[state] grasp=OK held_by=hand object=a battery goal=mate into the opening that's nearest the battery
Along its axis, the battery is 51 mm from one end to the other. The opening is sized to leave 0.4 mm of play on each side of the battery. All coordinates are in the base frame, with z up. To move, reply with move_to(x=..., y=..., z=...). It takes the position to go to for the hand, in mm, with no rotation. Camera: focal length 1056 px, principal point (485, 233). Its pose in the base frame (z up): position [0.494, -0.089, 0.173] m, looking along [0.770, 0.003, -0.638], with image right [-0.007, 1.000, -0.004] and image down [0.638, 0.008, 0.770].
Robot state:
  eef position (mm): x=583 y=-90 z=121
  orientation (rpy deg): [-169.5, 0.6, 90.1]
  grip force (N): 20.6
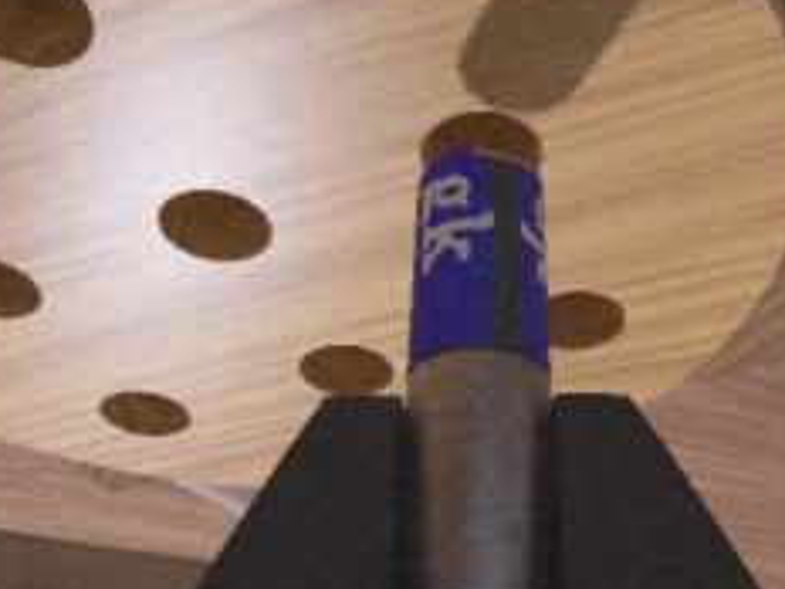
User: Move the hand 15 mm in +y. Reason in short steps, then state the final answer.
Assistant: Now at x=583 y=-90 z=121
Move by x=0 y=15 z=0
x: 583 + 0 = 583
y: -90 + 15 = -75
z: 121 + 0 = 121
Answer: move_to(x=583, y=-75, z=121)

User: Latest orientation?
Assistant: [-169.5, 0.6, 90.1]
